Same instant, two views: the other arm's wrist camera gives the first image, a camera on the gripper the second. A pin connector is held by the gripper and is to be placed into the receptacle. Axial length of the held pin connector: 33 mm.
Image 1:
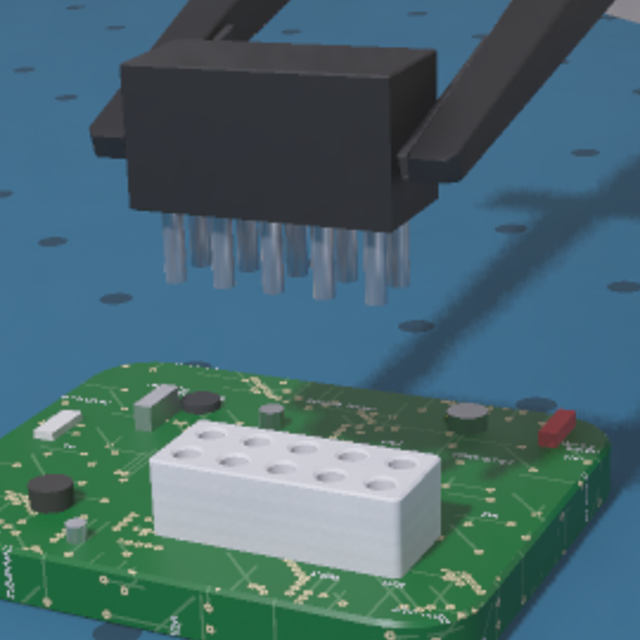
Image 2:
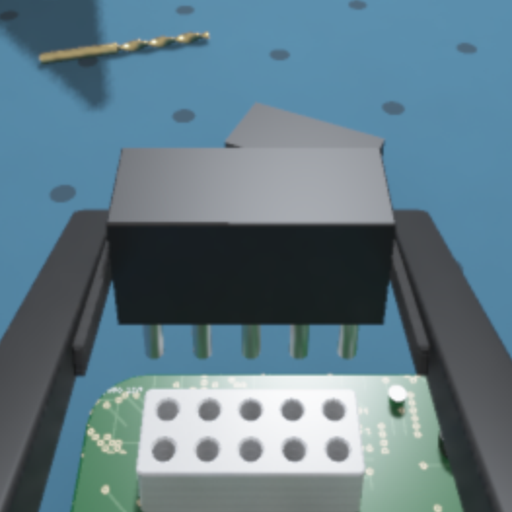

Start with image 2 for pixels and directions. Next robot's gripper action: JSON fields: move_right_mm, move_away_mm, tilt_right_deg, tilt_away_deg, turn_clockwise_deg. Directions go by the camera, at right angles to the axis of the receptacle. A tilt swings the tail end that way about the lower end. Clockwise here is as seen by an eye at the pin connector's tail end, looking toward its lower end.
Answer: {"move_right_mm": 0.0, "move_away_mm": 0.1, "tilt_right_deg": 0, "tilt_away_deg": 0, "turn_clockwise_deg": 0}
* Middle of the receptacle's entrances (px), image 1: x=292, y=457
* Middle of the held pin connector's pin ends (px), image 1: x=285, y=282
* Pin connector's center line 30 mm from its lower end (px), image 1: x=277, y=79
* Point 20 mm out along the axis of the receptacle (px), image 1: x=287, y=332
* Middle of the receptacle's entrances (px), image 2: x=250, y=429
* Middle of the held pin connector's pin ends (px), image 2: x=250, y=331
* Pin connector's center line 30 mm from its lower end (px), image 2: x=251, y=199
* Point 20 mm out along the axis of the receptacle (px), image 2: x=250, y=360
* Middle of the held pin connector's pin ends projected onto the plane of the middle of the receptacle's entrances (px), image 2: x=250, y=429
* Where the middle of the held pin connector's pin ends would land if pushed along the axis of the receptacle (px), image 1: x=293, y=456
